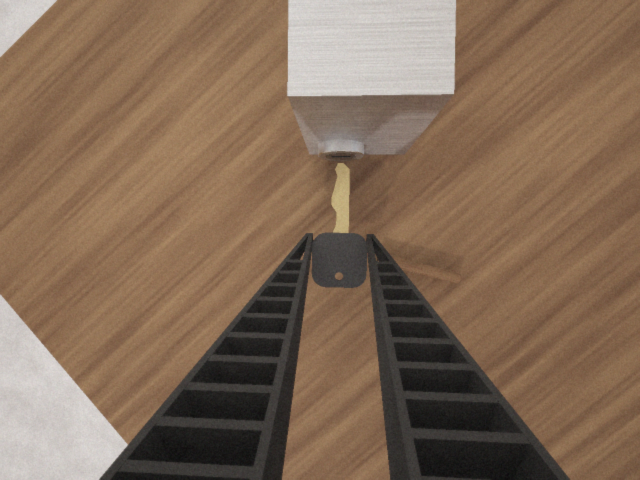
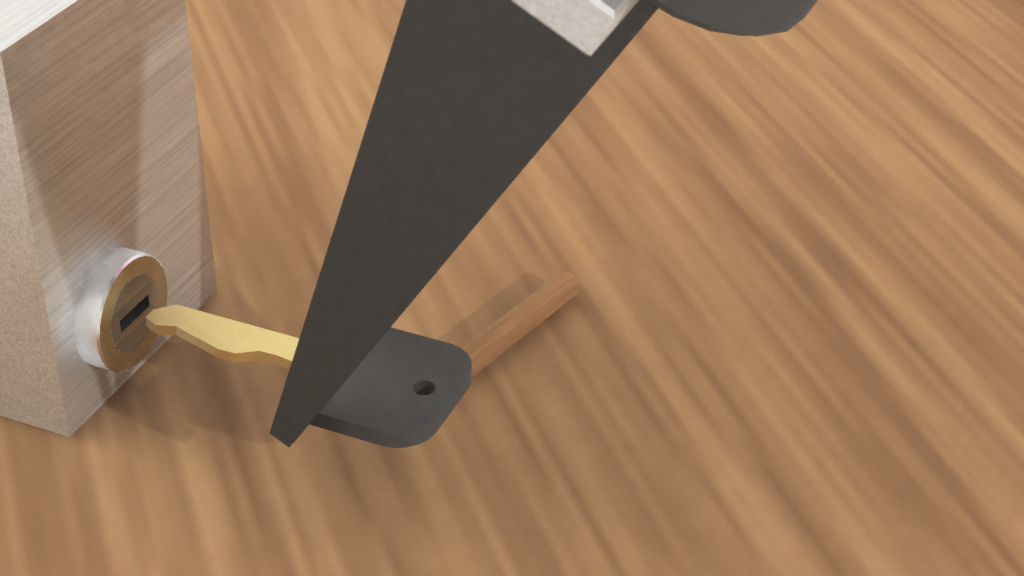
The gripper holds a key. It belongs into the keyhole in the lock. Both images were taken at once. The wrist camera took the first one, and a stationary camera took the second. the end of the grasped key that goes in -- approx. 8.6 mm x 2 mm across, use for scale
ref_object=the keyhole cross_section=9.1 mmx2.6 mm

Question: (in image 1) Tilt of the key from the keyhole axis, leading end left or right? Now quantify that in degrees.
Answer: 0 degrees

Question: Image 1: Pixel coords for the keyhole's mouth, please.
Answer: (340, 156)

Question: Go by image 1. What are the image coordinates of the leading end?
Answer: (340, 163)

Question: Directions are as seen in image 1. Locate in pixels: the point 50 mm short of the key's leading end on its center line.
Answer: (339, 267)

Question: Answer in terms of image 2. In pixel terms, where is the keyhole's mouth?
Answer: (134, 313)

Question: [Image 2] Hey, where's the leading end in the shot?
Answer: (150, 317)

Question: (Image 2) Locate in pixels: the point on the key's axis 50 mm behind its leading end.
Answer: (401, 388)

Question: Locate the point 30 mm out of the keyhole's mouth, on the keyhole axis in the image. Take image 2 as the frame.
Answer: (281, 354)

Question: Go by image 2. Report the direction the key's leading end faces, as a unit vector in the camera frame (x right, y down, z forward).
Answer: [-0.92, -0.23, 0.32]

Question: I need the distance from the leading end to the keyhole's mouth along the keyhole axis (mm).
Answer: 3.3 mm

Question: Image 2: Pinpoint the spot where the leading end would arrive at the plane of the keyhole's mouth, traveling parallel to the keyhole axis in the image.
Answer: (134, 313)

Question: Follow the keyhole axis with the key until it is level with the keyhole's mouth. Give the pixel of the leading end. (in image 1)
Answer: (340, 156)
